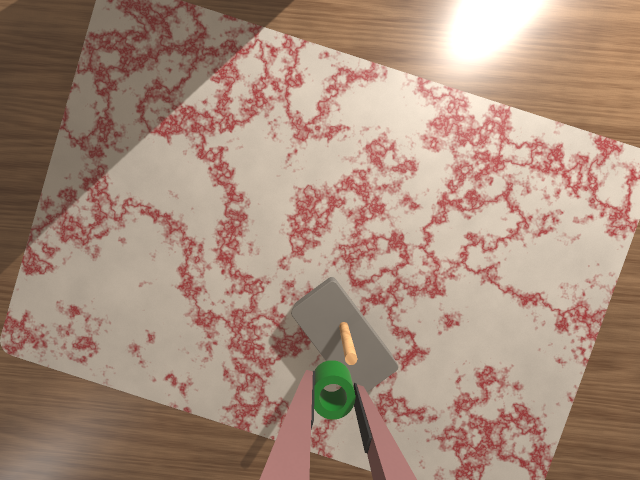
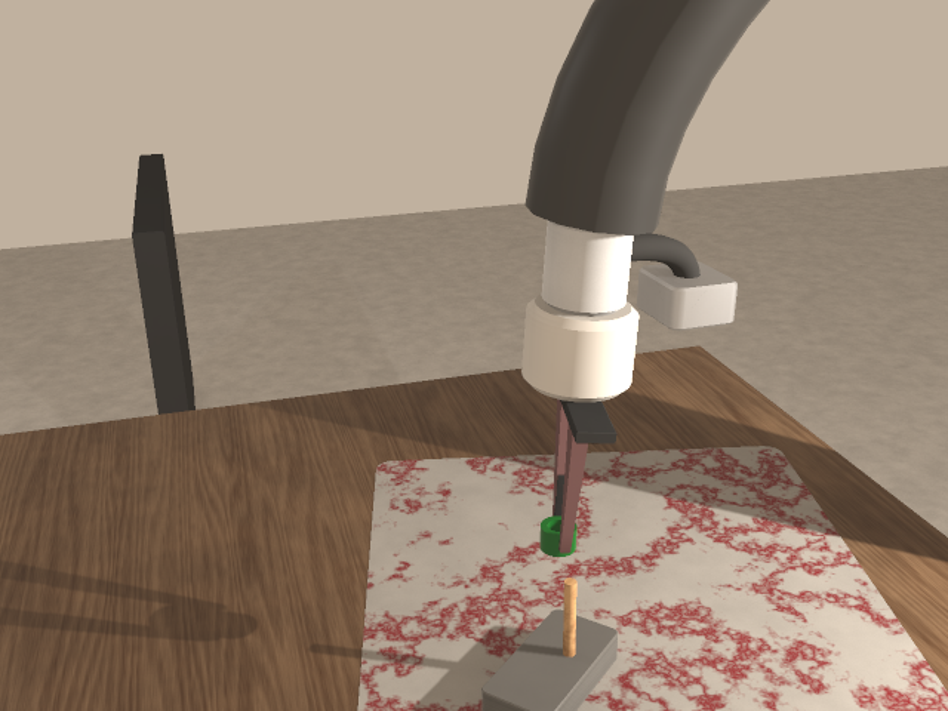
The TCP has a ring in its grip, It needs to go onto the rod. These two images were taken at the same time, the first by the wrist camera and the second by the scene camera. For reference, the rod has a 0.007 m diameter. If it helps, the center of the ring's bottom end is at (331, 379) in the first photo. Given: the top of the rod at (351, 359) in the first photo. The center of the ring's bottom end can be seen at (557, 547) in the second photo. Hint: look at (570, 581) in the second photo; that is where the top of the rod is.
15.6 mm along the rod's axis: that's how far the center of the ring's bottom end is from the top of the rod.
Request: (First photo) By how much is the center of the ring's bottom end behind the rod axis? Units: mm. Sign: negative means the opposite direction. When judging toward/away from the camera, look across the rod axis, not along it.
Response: 0.7
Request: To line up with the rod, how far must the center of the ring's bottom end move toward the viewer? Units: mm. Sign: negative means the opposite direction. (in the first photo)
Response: 0.7
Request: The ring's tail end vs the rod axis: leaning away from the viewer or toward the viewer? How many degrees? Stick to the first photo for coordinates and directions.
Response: toward, 1 degree
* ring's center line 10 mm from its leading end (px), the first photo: (332, 391)
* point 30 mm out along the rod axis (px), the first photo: (359, 393)
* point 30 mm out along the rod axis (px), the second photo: (571, 534)
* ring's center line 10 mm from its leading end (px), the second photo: (558, 531)
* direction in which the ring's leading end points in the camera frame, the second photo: [-0.01, 0.92, 0.39]
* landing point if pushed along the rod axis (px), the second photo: (557, 571)
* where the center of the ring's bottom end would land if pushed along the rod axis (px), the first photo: (330, 363)
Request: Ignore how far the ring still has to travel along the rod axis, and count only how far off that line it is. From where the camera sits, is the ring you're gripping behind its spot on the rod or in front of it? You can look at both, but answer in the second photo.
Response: Behind
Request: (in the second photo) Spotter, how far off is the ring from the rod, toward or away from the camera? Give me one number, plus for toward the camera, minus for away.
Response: -9.6 mm
